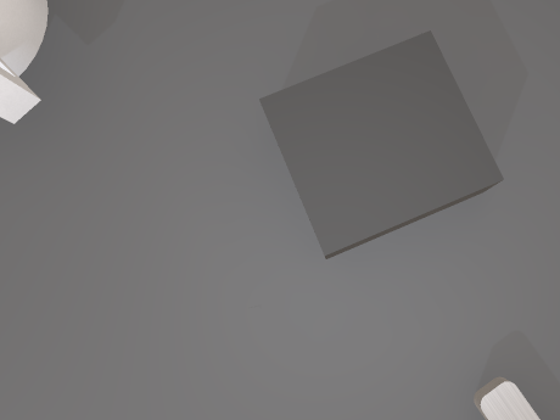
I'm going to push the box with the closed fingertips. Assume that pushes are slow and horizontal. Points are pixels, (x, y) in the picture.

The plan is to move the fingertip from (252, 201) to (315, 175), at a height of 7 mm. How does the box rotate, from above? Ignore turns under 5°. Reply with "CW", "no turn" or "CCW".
no turn

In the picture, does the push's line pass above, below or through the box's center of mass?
Through it

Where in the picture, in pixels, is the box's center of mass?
(376, 148)
